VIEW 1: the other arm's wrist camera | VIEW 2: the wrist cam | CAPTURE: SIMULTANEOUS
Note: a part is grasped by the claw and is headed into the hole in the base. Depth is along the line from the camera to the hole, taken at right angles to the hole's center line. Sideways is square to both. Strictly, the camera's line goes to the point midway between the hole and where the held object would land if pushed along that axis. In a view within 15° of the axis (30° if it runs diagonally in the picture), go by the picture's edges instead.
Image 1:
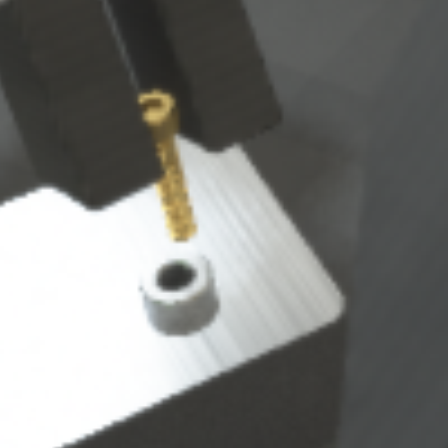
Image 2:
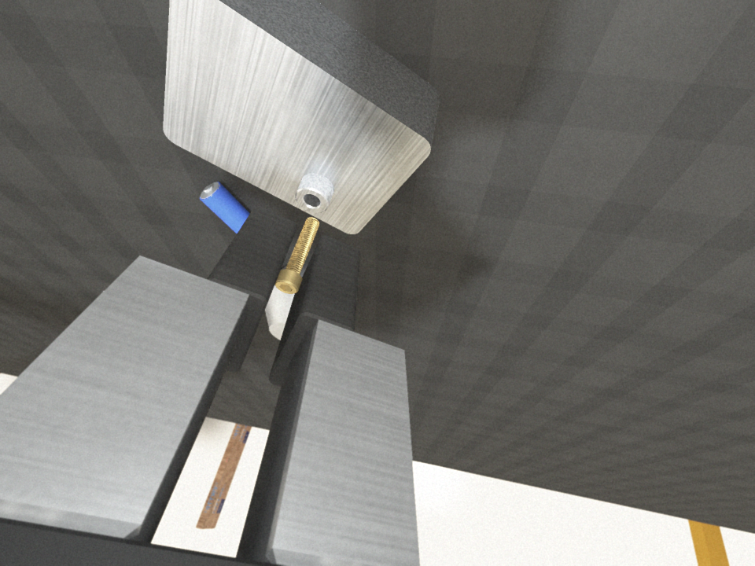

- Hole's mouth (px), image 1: (175, 276)
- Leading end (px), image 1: (183, 232)
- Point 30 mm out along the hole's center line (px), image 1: (137, 114)
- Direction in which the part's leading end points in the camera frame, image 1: [0.08, 0.79, 0.60]
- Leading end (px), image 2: (313, 221)
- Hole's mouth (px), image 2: (311, 201)
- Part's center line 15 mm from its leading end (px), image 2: (296, 263)
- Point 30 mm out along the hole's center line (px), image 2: (277, 285)
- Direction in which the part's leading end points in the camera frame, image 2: [0.20, -0.82, 0.54]
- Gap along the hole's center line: 7 mm
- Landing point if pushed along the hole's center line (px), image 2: (319, 205)
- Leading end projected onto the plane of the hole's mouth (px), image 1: (190, 267)

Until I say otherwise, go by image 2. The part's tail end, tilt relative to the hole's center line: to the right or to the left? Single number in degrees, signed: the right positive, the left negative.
-1
